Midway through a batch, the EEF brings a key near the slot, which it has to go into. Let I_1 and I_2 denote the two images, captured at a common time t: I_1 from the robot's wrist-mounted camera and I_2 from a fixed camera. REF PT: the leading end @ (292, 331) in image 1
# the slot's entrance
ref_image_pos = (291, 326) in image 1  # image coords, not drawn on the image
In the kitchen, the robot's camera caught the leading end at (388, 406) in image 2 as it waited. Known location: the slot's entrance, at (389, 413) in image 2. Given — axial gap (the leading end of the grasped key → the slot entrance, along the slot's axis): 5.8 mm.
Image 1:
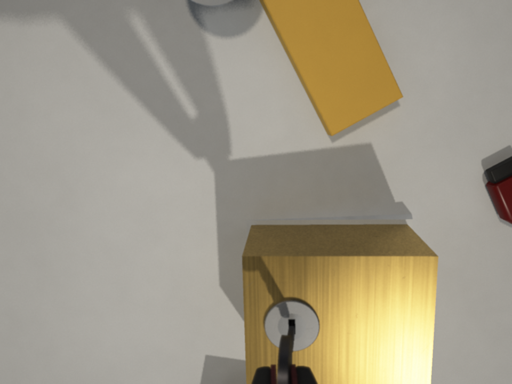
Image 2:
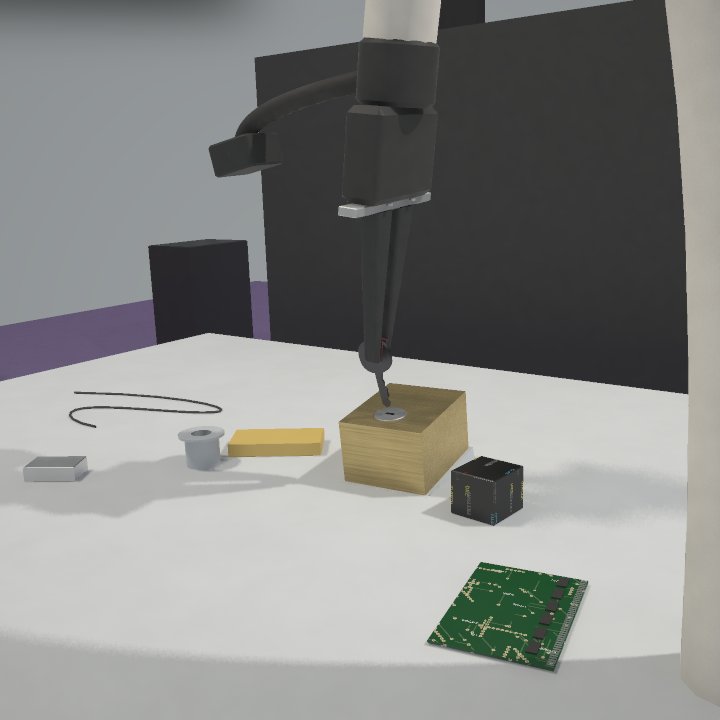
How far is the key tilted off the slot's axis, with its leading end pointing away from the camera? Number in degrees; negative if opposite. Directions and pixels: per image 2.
-1
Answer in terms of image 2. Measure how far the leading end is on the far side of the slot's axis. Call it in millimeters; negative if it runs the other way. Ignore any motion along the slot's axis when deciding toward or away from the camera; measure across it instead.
+1
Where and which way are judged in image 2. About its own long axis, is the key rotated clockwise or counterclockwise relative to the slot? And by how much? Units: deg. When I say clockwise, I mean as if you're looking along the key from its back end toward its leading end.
0 degrees
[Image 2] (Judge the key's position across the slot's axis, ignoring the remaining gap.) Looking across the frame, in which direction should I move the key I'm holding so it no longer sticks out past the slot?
To the right.
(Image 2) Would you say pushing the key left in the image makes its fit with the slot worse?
Yes
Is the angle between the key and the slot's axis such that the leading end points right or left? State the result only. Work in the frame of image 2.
right
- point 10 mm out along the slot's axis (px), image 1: (292, 338)
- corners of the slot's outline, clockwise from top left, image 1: (288, 319), (295, 319), (295, 334), (288, 334)
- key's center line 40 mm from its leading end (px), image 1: (285, 375)
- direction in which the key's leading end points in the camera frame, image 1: [0.14, -0.07, 0.99]
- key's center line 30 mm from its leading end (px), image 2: (378, 369)
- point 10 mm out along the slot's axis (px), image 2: (388, 401)
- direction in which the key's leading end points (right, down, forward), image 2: [0.24, 0.92, 0.30]
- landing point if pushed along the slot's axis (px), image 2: (388, 413)
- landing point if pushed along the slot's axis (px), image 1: (291, 324)
